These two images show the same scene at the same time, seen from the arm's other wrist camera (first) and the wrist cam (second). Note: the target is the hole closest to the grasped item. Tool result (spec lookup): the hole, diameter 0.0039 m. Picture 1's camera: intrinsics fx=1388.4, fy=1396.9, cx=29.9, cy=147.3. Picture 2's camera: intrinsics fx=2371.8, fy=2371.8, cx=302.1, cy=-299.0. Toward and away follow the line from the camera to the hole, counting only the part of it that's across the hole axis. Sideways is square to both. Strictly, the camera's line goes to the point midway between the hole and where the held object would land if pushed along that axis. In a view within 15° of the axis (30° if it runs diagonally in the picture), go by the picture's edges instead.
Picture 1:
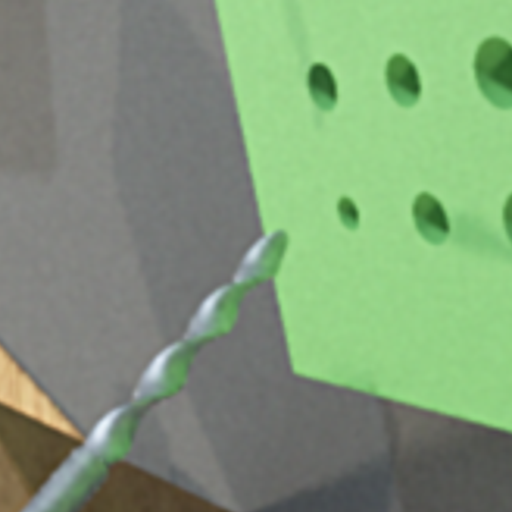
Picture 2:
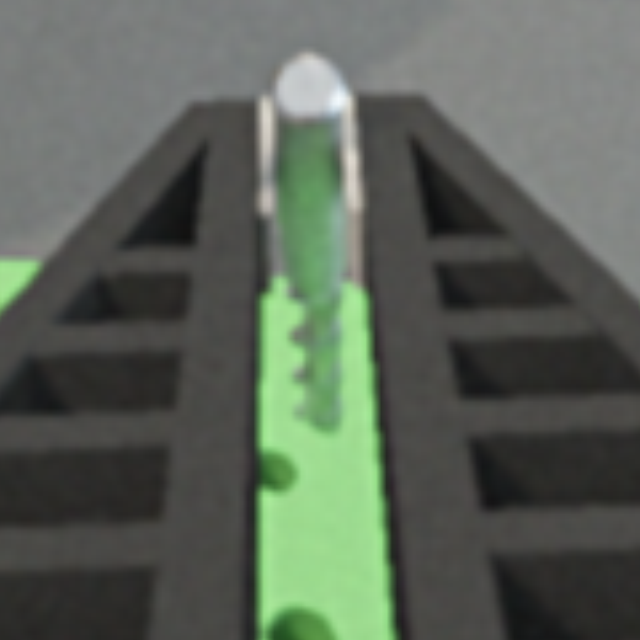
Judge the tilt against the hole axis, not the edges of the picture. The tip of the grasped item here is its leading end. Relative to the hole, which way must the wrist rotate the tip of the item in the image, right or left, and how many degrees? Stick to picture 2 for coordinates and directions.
Left, 7.0 degrees

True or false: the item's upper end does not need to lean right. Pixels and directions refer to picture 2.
false

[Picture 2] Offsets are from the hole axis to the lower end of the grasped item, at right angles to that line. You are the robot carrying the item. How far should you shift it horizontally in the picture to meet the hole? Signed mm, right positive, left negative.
-1 mm

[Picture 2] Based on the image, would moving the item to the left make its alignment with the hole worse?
No

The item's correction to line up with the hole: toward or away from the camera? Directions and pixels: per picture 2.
Away

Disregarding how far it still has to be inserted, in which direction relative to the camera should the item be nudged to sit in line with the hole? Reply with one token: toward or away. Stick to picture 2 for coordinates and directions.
away

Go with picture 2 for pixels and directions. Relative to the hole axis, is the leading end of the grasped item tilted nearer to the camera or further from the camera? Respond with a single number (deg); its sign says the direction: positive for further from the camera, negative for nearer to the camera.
27.6

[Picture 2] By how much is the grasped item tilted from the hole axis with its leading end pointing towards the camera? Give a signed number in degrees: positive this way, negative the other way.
-27.6
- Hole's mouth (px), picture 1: (348, 213)
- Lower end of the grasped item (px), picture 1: (281, 241)
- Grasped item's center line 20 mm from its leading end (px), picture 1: (178, 362)
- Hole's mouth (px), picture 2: (273, 471)
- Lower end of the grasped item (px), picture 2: (317, 418)
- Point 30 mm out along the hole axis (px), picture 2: (392, 208)
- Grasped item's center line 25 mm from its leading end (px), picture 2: (314, 313)
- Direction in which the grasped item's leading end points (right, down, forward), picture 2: [0.01, 0.52, 0.85]
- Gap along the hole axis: 11 mm
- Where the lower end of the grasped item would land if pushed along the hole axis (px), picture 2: (277, 505)
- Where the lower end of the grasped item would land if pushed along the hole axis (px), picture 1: (364, 215)
